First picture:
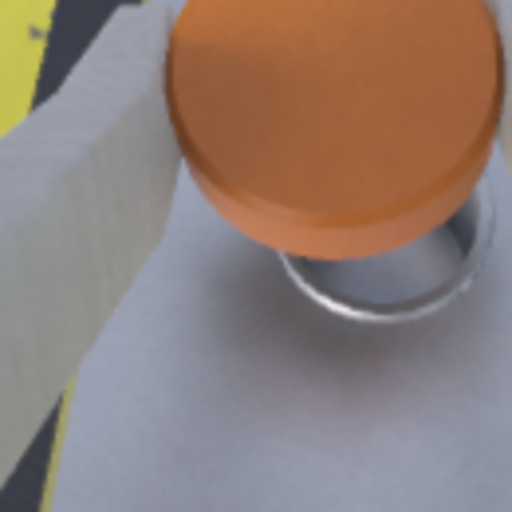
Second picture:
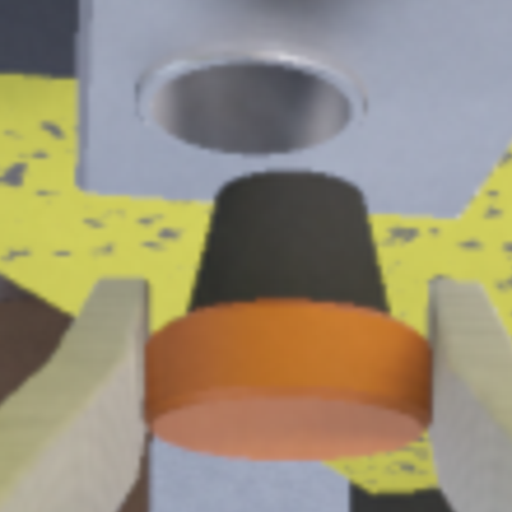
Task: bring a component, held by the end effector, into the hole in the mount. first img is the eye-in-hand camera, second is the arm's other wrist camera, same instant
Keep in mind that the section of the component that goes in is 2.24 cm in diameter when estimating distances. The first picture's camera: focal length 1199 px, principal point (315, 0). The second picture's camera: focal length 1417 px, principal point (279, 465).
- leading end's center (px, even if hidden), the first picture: (340, 173)
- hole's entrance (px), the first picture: (381, 206)
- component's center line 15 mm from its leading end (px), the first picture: (337, 115)
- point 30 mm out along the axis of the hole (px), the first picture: (383, 93)
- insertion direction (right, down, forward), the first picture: [0.04, 0.51, 0.86]
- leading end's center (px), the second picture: (290, 200)
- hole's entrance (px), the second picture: (251, 112)
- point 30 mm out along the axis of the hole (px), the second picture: (246, 366)
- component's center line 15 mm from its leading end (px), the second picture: (288, 328)
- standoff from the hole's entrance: 11 mm
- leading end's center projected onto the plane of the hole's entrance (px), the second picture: (291, 113)
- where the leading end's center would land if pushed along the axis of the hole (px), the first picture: (343, 207)
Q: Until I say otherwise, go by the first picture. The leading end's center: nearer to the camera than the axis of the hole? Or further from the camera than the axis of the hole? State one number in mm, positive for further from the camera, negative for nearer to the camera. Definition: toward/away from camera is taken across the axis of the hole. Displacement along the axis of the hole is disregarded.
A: 0
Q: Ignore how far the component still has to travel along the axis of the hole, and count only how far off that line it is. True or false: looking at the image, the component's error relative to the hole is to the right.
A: False
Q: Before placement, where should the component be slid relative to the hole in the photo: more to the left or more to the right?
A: It should be slid more to the right.
